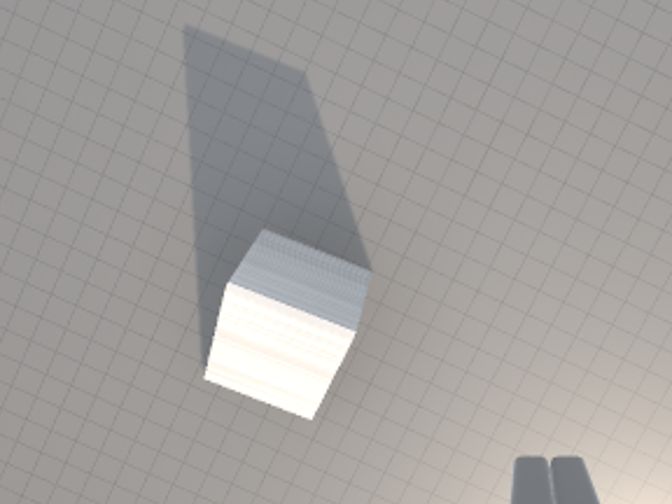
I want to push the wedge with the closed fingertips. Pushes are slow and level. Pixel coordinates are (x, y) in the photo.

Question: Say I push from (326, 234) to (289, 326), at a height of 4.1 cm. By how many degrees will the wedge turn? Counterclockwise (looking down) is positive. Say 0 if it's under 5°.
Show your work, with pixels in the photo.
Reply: In the photo, it goes mostly down.
The center of mass is at (288, 322). Projected to the push's height, it's at (273, 356).
The push's line passes through the center of mass.
Pushing down, through the center of mass, slides it with almost no turn.
Answer: 0
